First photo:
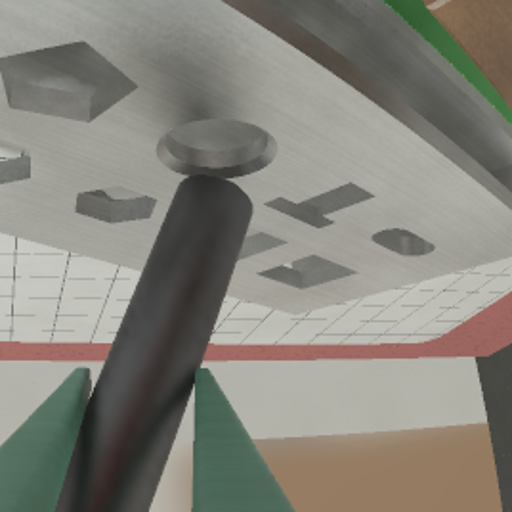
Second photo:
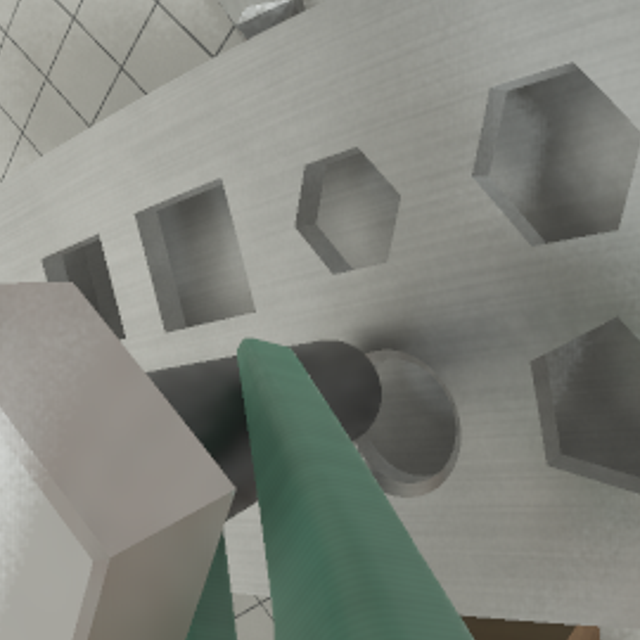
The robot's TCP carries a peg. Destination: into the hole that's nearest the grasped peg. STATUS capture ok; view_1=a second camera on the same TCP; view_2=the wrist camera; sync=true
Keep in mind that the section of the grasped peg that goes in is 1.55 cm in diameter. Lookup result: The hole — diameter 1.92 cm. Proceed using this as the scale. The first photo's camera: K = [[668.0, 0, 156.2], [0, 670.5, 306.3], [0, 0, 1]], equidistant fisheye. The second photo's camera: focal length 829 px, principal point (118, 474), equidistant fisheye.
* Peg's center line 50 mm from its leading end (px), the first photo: (126, 434)
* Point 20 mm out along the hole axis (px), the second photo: (314, 463)
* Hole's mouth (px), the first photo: (216, 151)
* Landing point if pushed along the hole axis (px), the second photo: (351, 384)
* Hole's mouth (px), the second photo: (394, 425)
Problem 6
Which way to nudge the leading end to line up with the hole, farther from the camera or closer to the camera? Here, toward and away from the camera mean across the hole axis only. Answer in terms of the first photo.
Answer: Closer
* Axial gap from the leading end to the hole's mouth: 5 mm
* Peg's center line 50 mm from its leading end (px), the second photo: (184, 449)
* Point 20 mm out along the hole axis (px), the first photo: (219, 252)
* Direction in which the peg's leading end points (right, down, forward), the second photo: [0.51, -0.20, 0.84]
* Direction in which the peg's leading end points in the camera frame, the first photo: [0.33, -0.84, 0.42]
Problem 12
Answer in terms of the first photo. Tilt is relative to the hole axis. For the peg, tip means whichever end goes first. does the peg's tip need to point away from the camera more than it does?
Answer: no
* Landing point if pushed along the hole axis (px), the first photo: (216, 174)
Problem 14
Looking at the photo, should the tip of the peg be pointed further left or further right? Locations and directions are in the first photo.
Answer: It should be pointed further left.
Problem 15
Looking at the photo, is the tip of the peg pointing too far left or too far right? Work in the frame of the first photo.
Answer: It's pointing too far right.
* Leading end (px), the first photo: (216, 196)
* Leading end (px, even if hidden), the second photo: (332, 391)
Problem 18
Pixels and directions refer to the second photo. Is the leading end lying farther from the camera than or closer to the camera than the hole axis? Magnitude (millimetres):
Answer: Farther, 4 mm
